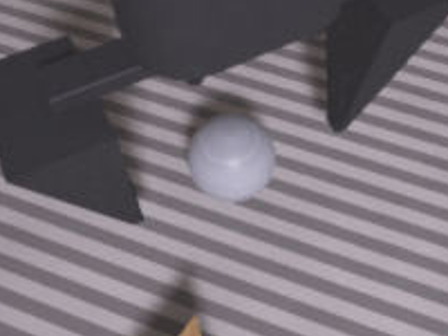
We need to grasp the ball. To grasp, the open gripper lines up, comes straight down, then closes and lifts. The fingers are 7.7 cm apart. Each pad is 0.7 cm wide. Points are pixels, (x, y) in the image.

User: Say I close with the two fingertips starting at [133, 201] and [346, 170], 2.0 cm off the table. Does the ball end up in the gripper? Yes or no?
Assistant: No
